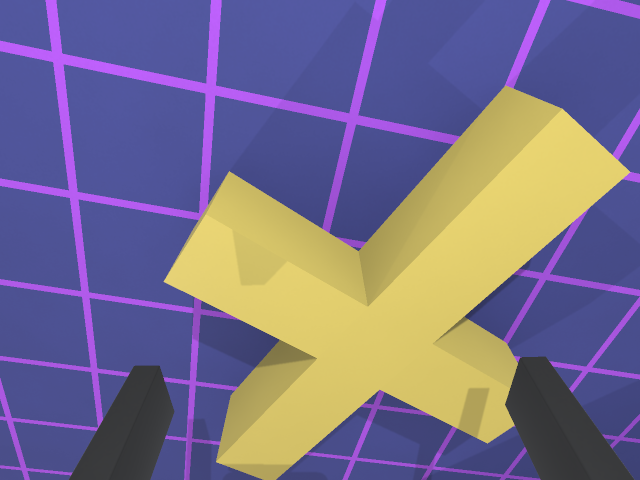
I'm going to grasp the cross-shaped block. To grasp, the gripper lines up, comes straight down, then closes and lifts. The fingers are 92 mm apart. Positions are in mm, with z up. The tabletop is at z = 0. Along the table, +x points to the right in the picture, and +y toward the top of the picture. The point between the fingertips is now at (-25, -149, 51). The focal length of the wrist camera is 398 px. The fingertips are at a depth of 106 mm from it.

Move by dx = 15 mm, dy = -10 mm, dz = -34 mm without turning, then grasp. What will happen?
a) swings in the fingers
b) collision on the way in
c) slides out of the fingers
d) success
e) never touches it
d

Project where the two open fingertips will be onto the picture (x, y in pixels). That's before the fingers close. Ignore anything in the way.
(246, 329) and (507, 323)

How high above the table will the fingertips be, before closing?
17 mm
